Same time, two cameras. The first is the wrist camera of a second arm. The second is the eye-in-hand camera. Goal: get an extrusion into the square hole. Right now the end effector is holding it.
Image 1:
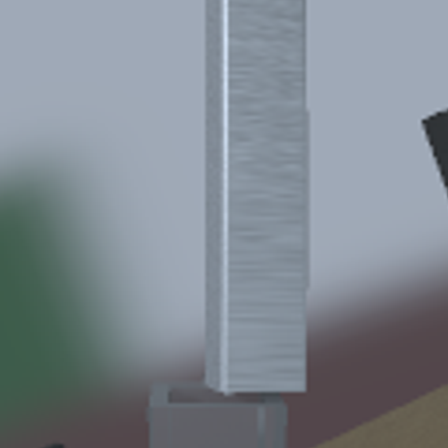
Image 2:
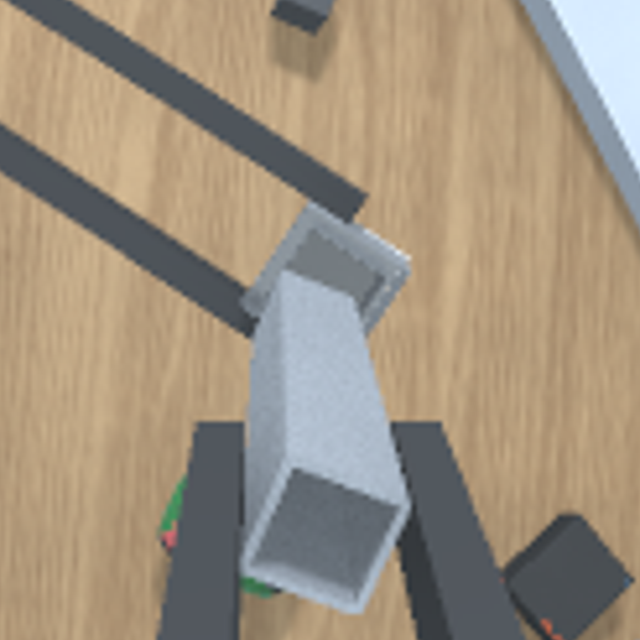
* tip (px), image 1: (253, 388)
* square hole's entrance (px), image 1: (215, 394)
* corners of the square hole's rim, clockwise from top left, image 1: (169, 386), (258, 386), (266, 403), (168, 403)
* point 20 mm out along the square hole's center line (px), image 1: (216, 281)
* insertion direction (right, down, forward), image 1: [0.00, 0.98, 0.21]
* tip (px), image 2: (303, 320)
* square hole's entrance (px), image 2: (324, 290)
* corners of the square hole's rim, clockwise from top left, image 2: (312, 228), (386, 278), (337, 351), (263, 302)
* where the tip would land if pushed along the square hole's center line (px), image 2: (303, 319)
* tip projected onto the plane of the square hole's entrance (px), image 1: (253, 394)
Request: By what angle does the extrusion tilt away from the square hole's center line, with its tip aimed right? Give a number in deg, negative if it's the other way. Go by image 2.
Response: -4
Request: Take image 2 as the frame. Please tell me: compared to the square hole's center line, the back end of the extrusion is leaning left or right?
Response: right
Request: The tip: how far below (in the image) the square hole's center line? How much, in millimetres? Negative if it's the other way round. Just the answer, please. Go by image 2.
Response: 6
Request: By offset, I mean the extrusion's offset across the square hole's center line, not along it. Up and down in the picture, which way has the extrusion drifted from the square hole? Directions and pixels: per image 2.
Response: Down
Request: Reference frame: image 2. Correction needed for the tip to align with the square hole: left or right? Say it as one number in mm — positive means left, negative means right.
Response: -4
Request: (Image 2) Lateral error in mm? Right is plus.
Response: -4 mm
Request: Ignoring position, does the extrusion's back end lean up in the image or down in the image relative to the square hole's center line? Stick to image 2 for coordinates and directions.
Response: down
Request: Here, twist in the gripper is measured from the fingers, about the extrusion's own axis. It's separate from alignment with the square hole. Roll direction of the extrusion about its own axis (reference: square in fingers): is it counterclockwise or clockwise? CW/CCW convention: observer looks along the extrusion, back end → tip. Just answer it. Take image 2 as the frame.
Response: clockwise
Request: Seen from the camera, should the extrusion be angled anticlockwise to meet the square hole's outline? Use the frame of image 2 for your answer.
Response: No
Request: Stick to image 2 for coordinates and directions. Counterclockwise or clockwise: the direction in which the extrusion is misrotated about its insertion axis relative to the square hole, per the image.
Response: counterclockwise
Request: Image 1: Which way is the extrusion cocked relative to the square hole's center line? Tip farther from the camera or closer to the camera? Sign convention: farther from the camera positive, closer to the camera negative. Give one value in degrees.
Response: -5
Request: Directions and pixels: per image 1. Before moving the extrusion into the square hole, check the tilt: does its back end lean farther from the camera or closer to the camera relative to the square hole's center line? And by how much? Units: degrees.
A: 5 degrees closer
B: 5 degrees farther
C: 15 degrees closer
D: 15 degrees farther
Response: B
